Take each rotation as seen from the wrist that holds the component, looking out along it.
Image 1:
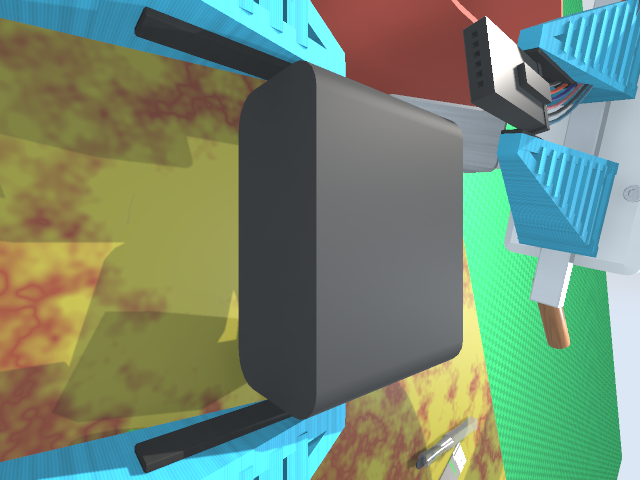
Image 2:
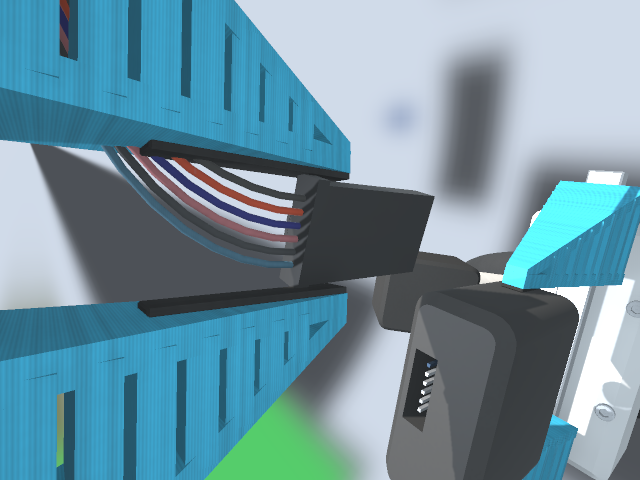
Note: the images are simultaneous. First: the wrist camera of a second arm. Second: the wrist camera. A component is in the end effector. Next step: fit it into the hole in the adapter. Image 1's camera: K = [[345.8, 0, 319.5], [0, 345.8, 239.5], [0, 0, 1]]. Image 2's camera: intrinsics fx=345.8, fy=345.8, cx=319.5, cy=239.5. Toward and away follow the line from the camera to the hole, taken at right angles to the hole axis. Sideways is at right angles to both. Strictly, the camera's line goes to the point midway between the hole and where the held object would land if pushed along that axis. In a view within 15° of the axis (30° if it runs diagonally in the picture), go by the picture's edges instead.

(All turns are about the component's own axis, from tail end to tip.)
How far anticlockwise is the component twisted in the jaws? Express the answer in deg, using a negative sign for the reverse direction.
-18
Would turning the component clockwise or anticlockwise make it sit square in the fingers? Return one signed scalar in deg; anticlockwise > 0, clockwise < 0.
18
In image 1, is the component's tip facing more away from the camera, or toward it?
toward
